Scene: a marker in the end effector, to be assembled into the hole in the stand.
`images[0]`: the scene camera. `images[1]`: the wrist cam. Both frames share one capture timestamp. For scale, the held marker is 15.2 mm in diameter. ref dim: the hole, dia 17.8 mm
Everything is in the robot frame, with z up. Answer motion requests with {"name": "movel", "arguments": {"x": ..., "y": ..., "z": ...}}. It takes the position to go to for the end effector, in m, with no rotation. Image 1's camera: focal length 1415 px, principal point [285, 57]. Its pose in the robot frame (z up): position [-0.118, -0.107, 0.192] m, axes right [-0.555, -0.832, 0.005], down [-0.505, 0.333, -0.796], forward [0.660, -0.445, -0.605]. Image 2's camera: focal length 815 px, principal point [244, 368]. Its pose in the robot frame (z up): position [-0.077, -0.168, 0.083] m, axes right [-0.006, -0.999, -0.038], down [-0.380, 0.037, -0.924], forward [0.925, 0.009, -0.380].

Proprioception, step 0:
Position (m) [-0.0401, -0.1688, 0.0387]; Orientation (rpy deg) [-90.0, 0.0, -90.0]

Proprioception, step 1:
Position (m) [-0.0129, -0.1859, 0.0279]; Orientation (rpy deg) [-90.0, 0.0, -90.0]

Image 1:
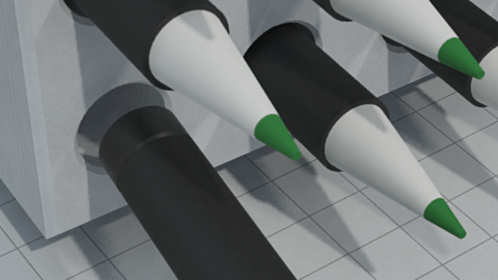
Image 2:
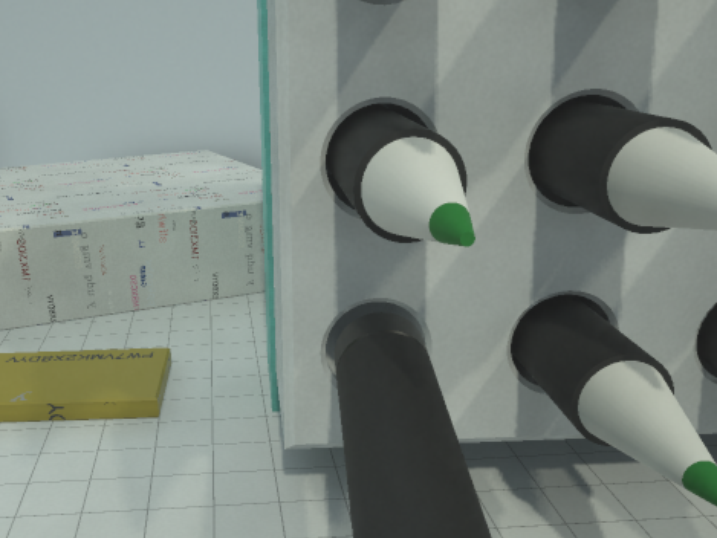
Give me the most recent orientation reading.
[-90.0, 0.0, -90.0]
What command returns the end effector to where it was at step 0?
{"name": "movel", "arguments": {"x": -0.0401, "y": -0.1688, "z": 0.0387}}
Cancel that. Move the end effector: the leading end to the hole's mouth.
{"name": "movel", "arguments": {"x": -0.0075, "y": -0.1863, "z": 0.0258}}
